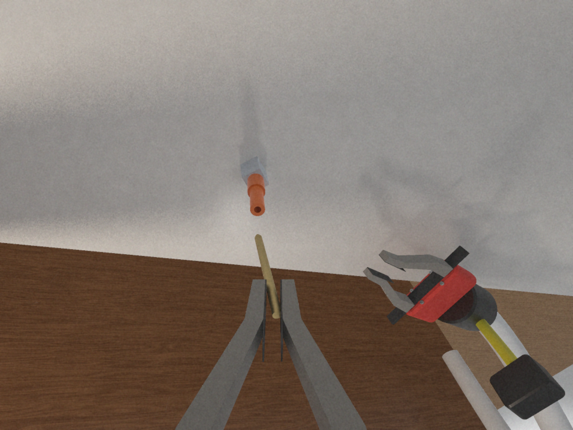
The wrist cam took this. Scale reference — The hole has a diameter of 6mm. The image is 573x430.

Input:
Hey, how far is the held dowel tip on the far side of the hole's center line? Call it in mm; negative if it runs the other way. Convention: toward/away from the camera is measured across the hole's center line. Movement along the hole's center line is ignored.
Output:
-3.1
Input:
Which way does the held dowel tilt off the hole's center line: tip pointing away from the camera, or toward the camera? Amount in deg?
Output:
0°
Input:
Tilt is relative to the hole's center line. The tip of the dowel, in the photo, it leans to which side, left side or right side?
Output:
left
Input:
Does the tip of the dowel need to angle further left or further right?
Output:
Further right
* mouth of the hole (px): (257, 209)
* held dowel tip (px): (257, 235)
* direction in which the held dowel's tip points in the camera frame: [-0.21, -0.49, 0.84]
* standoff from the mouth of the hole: 42.0 mm
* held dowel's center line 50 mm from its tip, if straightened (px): (260, 286)
